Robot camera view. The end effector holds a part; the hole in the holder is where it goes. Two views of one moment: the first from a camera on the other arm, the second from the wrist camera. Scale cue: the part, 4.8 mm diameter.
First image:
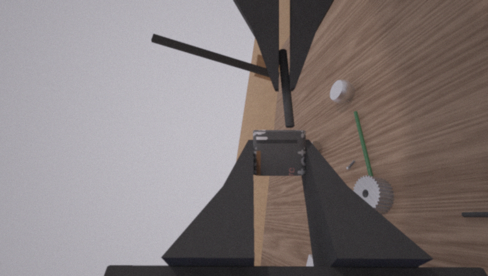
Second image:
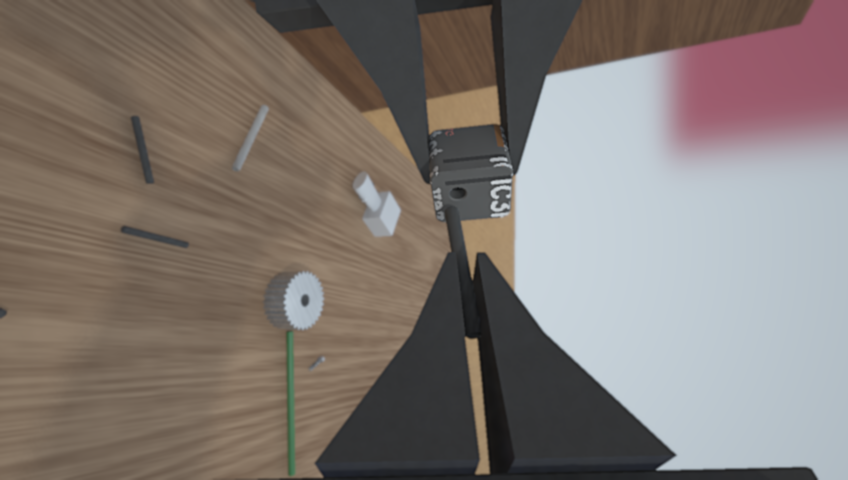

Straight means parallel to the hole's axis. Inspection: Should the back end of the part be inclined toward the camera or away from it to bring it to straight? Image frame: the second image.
The back end should be inclined 8.2° toward the camera.

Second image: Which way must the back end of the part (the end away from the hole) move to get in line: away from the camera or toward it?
Toward it

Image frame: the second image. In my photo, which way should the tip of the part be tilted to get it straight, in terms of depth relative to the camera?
Away from the camera

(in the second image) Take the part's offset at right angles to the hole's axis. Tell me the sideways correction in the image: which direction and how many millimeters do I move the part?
Right, 2.5 mm

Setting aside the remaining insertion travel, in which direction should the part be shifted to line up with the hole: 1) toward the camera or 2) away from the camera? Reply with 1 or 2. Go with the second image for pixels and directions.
1

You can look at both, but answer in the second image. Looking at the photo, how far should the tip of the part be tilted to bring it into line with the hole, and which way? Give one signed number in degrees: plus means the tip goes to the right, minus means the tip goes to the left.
4.8°

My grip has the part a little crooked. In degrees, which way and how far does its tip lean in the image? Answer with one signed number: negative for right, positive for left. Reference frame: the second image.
4.8°

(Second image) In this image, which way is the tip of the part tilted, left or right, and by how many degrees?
Left, 4.8 degrees
